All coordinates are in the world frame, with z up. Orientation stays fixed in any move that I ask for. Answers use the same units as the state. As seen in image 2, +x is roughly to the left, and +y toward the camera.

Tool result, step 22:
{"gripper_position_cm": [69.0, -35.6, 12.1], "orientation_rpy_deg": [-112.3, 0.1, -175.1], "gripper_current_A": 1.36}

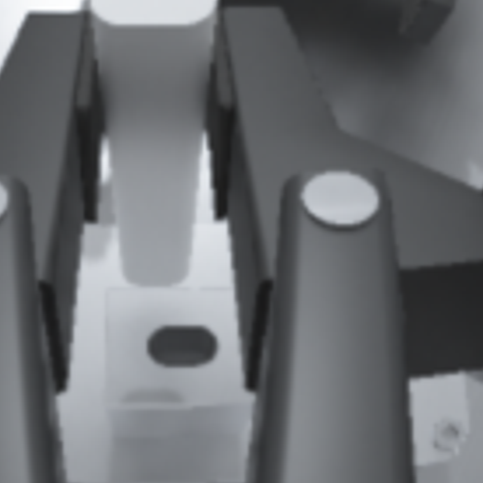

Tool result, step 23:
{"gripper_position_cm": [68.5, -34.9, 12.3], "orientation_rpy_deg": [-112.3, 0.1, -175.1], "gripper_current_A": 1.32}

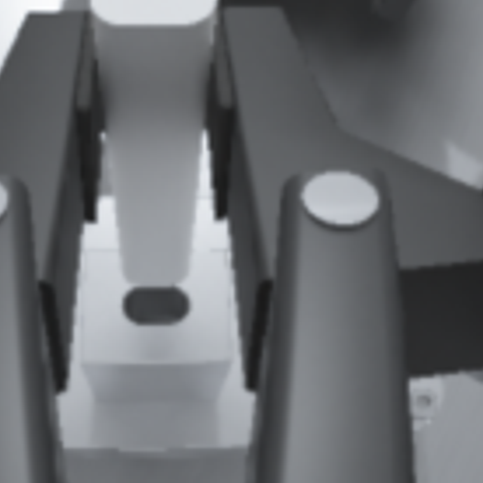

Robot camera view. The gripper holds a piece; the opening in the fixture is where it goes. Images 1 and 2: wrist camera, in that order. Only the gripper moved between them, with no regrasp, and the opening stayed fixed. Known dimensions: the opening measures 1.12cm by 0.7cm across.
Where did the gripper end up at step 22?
[69.0, -35.6, 12.1]

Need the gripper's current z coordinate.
12.3

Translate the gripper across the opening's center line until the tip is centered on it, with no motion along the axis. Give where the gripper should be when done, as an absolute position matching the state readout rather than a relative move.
[68.5, -34.9, 12.3]

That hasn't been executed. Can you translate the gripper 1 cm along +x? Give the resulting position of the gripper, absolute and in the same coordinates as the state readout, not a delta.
[69.5, -34.9, 12.3]
